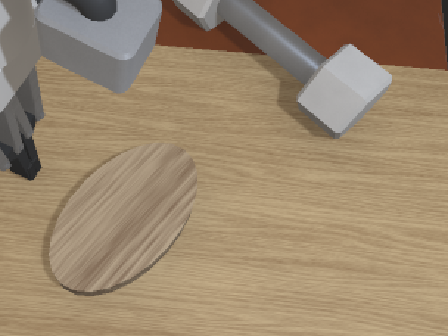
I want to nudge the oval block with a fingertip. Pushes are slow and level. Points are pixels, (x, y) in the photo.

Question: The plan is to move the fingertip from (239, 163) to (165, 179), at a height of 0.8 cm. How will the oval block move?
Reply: It slides, and turns counterclockwise by about 10° (seen from above).

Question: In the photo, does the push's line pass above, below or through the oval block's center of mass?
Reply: Above it

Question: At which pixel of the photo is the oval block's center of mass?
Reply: (125, 216)

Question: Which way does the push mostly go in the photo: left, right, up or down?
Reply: left
